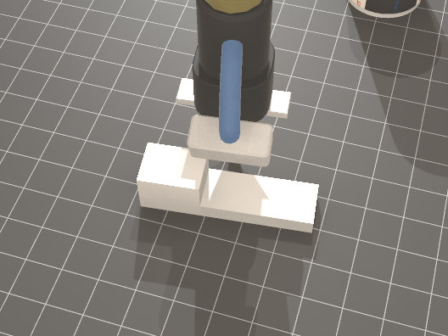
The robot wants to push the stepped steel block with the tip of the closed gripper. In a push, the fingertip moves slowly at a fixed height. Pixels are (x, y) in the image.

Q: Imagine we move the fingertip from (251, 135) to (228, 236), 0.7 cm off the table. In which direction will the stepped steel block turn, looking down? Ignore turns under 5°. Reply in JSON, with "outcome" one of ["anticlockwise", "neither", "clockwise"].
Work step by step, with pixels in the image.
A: In the image, it goes mostly down.
The center of mass is at (208, 187).
The push's line passes right of the center of mass.
Pushing down, right of the center of mass, turns it clockwise.
Answer: {"outcome": "clockwise"}
